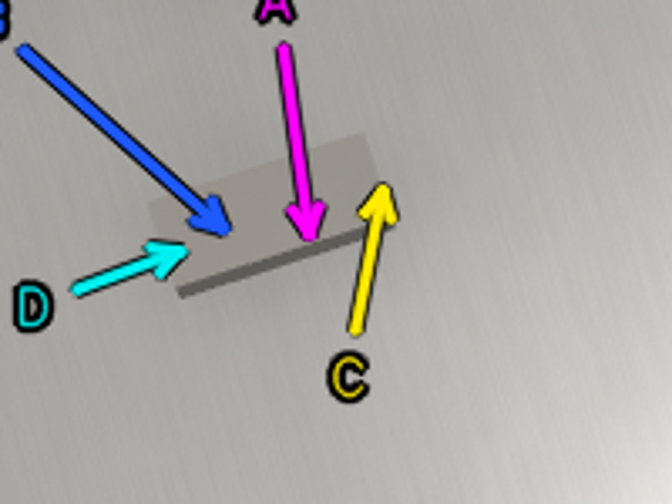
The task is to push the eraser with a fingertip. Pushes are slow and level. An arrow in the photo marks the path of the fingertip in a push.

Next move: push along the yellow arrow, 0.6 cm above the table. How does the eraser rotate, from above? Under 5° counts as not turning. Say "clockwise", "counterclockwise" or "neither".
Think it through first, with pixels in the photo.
The push goes from [355, 330] to [382, 190].
In the photo, it goes mostly up.
The center of mass is at [271, 216].
The push's line passes right of the center of mass.
Pushing up, right of the center of mass, turns it counterclockwise.
Answer: counterclockwise
